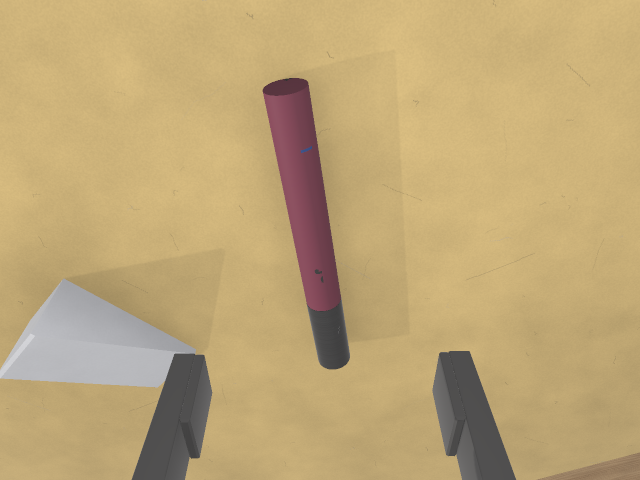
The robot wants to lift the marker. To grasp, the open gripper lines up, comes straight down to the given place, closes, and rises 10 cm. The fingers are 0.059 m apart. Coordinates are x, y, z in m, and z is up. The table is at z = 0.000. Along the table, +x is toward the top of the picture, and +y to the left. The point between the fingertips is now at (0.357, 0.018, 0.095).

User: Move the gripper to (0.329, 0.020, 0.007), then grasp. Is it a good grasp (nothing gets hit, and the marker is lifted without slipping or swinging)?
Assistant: Yes.
